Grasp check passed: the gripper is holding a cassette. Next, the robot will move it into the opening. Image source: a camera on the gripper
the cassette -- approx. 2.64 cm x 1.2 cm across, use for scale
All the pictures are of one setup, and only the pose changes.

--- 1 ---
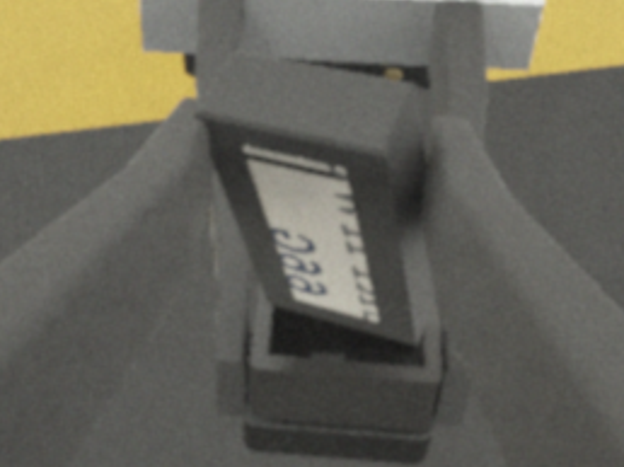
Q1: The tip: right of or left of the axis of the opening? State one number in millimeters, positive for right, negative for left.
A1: 0.2

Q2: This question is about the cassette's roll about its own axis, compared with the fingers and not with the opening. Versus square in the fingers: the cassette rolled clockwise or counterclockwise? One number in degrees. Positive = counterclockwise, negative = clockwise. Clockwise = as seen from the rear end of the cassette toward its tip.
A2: -18.3

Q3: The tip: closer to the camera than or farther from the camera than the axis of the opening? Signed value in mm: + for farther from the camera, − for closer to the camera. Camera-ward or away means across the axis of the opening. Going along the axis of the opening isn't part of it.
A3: 0.2

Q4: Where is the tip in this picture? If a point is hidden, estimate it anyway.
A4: (353, 294)

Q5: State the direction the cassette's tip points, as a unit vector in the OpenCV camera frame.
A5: [0.17, 0.62, 0.77]

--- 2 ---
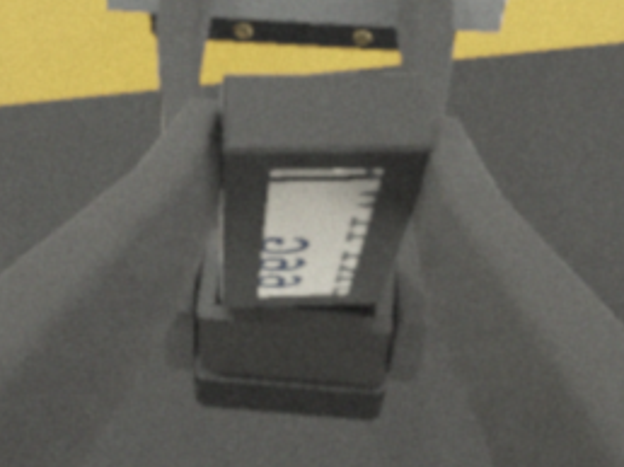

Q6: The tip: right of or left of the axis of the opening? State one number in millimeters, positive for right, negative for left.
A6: 0.0

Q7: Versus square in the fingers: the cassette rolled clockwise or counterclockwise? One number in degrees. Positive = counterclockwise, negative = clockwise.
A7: 8.0

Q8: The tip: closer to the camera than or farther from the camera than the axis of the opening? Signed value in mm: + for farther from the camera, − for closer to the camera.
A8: 0.0

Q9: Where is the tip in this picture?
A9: (298, 273)

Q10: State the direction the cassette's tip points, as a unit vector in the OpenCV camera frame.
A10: [-0.08, 0.53, 0.85]

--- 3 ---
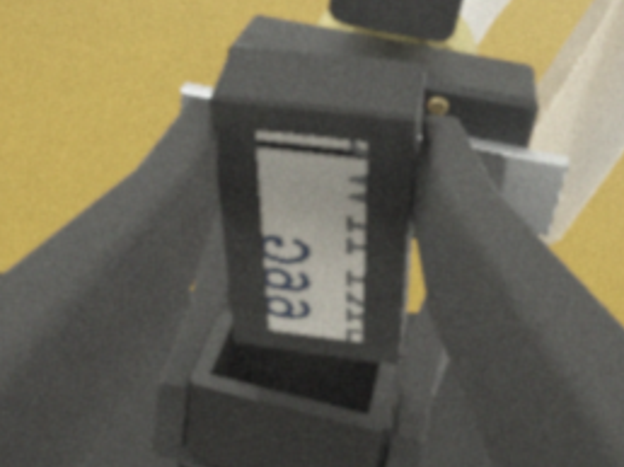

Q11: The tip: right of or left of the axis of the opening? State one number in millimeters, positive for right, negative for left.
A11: 3.2

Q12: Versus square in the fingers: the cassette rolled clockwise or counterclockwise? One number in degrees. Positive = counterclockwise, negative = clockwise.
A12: -7.3

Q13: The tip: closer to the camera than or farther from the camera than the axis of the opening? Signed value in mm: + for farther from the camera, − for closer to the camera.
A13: -0.6

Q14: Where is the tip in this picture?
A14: (322, 326)

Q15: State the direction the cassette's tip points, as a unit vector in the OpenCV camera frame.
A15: [0.02, 0.76, 0.65]

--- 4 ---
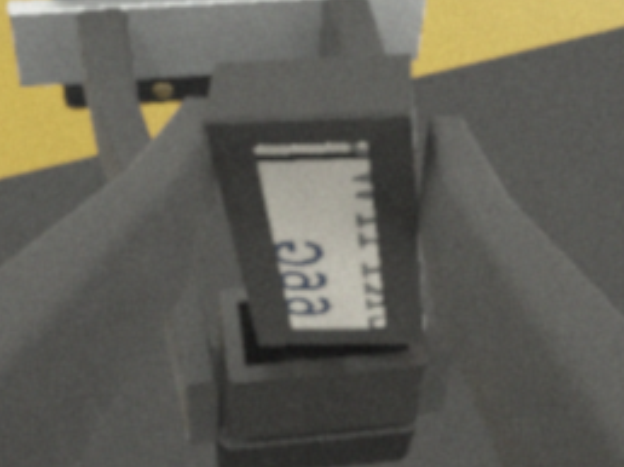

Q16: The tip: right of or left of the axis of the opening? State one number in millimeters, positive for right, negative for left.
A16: 3.0

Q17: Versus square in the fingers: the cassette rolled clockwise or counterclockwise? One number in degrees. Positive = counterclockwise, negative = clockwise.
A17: 0.0

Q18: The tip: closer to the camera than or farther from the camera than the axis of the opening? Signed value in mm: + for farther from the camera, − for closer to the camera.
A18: 1.1

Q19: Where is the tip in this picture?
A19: (342, 314)

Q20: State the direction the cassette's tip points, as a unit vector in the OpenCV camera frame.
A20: [0.12, 0.71, 0.69]

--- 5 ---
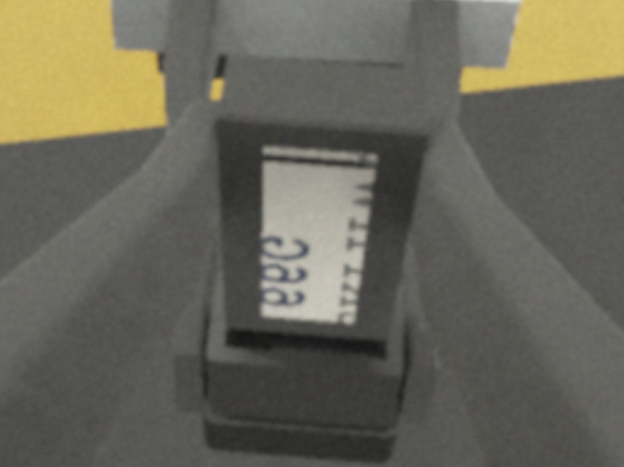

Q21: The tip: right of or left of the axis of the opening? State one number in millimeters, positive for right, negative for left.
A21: 0.0

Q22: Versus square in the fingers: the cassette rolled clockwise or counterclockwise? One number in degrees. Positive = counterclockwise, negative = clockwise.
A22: 0.0

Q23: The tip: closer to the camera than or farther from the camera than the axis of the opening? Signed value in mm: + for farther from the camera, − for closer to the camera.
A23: 0.0

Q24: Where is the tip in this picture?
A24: (308, 304)

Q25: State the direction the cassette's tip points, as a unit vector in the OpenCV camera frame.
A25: [-0.03, 0.67, 0.74]
